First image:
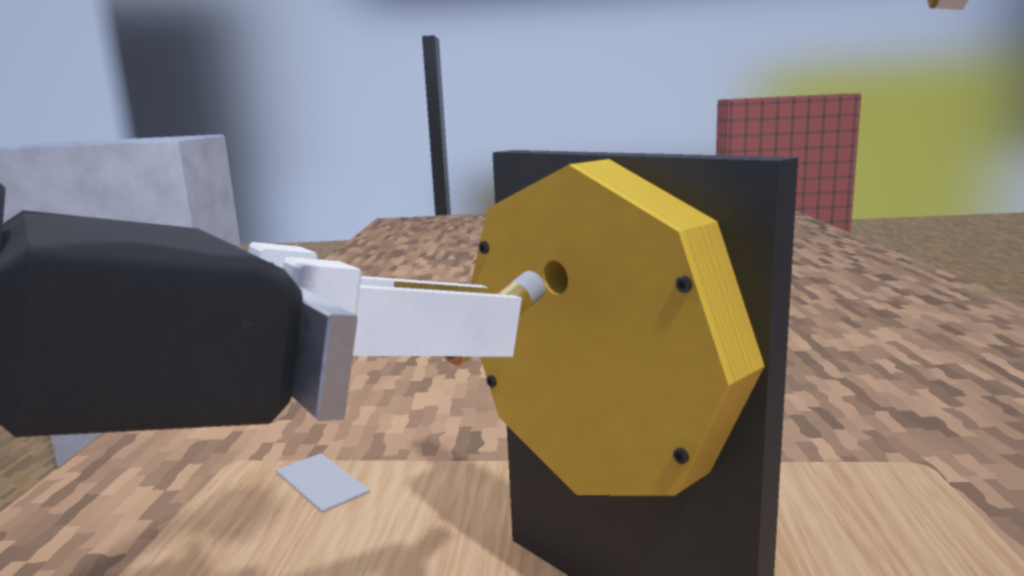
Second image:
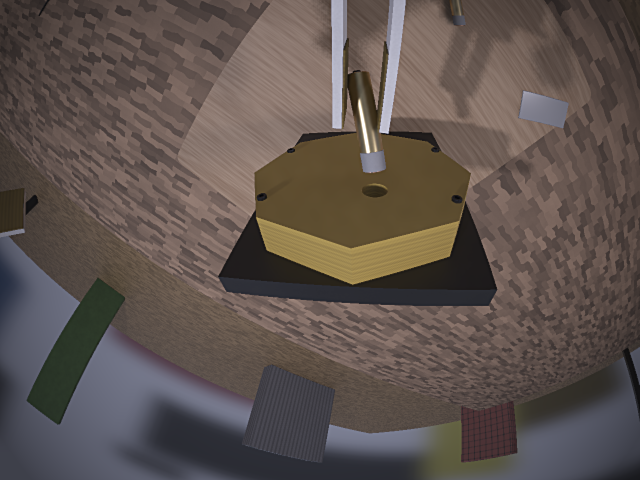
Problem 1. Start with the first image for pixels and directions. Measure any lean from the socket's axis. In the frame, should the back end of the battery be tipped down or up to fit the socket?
up
